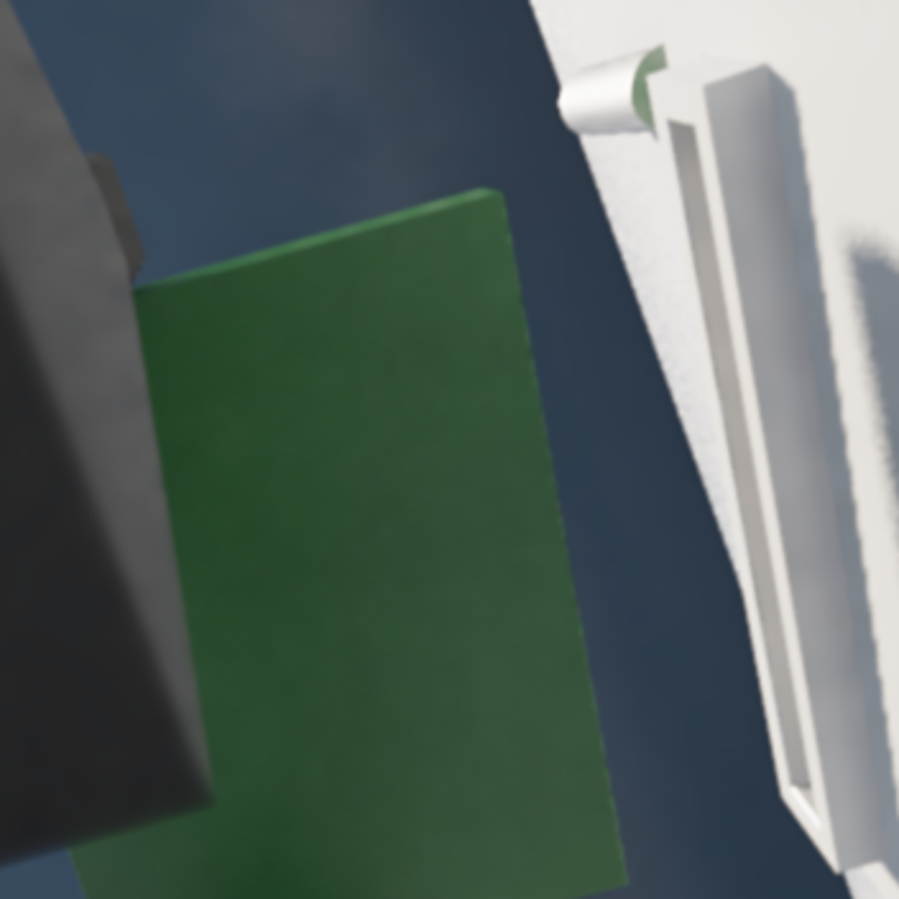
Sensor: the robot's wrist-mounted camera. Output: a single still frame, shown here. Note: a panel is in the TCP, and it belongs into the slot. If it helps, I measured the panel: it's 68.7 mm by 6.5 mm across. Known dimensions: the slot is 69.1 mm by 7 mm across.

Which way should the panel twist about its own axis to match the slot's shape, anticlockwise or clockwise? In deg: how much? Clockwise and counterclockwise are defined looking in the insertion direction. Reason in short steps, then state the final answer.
Across its leading end, its midline runs from (493, 189) to (618, 867)
Matched to the slot, that would run from (498, 191) to (612, 857)
So it's rolled about 3° anticlockwise
Answer: 3° clockwise

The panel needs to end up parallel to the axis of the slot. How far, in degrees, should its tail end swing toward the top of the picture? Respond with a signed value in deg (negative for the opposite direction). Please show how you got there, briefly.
Leading end at (561, 562)
30 mm back along its center line: (251, 645)
If it were straight, that would be at (256, 655)
The difference has a component of 10.3 px toward the top of the picture
At about 10.48 px/mm, that's 10.3 / 10.48 = 1.0 mm
Its tail end leans asin(1.0 / 30) = 2° that way, so its leading end points toward the bottom of the picture
Answer: -2

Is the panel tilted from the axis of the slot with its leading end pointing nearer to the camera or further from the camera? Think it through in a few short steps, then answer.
Leading end at (561, 562)
30 mm back along its center line: (251, 645)
If it were straight, that would be at (256, 655)
The difference has a component of 3.3 px nearer to the camera
At about 1.26 px/mm, that's 3.3 / 1.26 = 2.6 mm
Its tail end leans asin(2.6 / 30) = 5° that way, so its leading end points further from the camera
Answer: further
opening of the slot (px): (749, 504)
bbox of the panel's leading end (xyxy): [483, 187, 628, 885]
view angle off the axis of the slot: 75°
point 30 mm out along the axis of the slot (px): (431, 600)

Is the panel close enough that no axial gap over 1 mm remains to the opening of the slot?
no
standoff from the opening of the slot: 17.5 mm
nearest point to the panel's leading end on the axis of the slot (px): (561, 561)
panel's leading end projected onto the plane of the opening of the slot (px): (750, 505)
